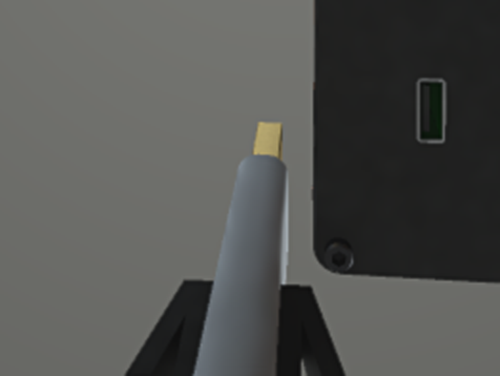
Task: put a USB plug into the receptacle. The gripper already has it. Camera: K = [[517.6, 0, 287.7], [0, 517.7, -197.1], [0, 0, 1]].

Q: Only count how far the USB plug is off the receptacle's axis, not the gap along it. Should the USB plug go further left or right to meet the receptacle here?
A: right

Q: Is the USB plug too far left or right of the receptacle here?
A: left

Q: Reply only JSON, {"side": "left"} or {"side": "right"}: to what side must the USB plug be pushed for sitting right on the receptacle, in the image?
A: {"side": "right"}

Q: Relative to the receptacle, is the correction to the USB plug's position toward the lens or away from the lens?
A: Away from the lens

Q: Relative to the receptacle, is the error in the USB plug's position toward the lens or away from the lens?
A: Toward the lens

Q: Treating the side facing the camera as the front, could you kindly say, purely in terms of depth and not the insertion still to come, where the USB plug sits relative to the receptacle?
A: In front of it

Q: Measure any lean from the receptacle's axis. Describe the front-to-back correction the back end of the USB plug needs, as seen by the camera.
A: Leaning toward the camera
